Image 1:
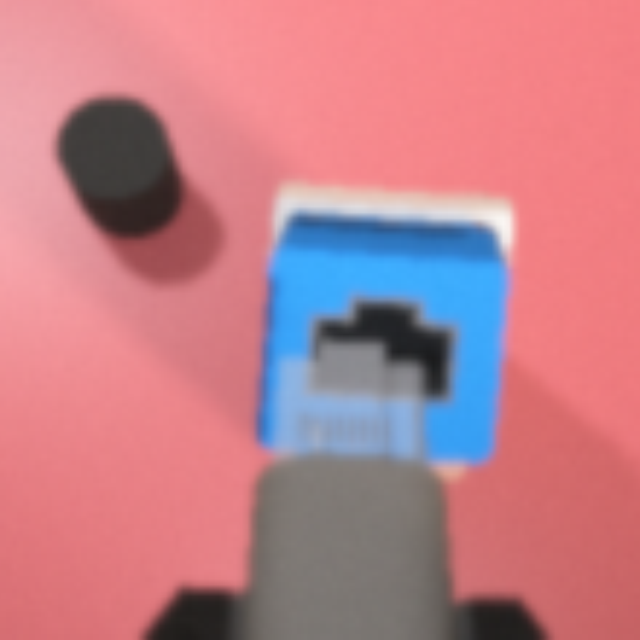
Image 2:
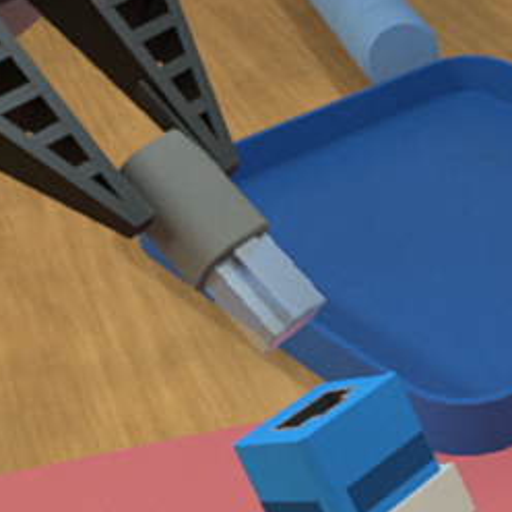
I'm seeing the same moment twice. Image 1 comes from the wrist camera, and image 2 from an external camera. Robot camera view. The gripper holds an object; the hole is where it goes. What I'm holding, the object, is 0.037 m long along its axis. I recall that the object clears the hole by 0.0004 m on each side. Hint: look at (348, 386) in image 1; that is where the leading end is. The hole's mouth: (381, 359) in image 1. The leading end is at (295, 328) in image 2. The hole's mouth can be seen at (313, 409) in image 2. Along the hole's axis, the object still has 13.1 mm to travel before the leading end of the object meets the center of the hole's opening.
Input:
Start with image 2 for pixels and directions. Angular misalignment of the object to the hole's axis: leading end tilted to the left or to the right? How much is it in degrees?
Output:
Right, 16°

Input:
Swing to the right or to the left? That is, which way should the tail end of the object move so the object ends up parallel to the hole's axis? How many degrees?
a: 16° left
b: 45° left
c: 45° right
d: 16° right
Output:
d

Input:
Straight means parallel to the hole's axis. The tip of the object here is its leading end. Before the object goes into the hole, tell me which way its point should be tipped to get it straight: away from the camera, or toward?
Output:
Away

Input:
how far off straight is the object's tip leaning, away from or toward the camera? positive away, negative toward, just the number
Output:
-18°
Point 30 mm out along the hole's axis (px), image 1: (371, 472)
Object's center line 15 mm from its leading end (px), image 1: (347, 507)
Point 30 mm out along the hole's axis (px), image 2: (233, 241)
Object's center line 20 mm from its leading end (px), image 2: (214, 236)
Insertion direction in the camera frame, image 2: [0.42, 0.90, 0.10]
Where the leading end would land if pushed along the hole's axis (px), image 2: (329, 400)
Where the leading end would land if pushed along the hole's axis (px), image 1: (354, 343)

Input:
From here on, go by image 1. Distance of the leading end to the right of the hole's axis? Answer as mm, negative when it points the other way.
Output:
-2.6

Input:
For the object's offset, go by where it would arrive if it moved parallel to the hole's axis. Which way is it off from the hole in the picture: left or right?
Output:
Left
